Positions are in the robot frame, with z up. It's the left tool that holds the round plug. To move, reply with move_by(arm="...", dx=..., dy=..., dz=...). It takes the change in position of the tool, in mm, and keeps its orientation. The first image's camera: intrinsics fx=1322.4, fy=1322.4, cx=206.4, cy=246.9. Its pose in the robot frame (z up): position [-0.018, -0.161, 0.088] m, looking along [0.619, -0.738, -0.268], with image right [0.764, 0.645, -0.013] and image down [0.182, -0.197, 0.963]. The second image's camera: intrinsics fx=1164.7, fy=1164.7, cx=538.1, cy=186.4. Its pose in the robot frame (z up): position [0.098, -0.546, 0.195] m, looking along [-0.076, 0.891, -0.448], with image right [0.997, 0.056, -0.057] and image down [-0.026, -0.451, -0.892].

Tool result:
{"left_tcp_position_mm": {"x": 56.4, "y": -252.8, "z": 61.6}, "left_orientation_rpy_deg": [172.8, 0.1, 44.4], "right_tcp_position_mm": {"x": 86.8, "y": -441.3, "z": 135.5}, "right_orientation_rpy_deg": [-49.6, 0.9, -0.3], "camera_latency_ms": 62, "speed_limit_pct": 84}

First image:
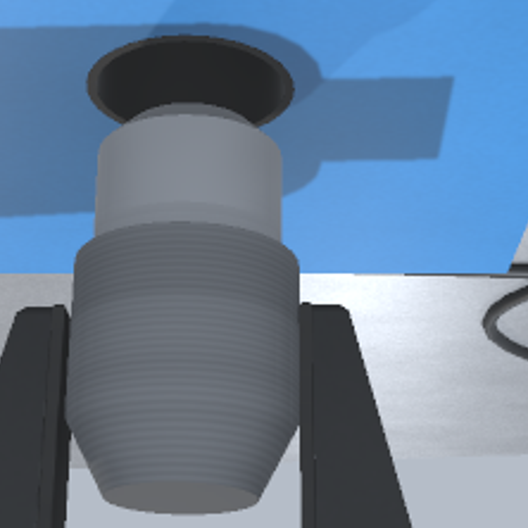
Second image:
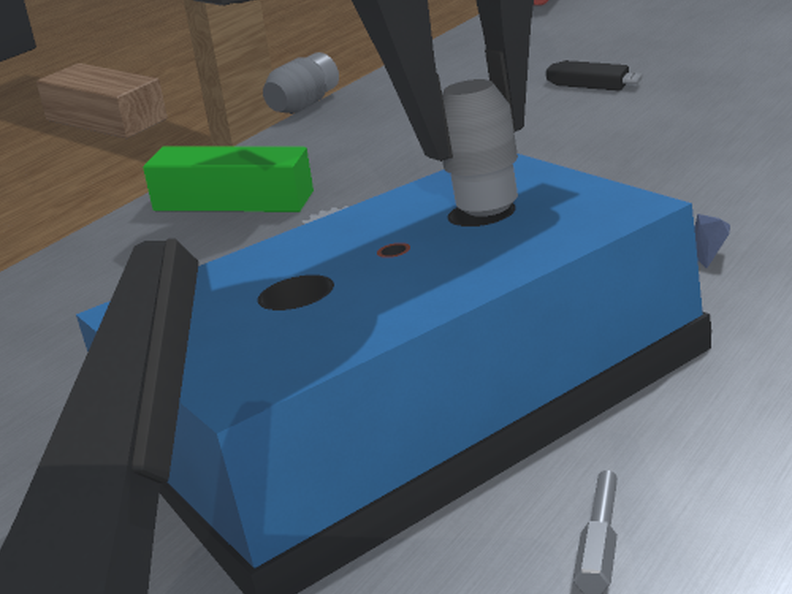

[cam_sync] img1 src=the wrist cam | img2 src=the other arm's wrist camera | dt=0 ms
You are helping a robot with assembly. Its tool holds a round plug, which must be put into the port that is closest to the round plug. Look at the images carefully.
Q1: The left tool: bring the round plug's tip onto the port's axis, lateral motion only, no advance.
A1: move_by(arm="left", dx=-2.6, dy=3.1, dz=-0.5)
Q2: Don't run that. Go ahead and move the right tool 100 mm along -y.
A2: move_by(arm="right", dx=0.0, dy=-100.0, dz=0.0)
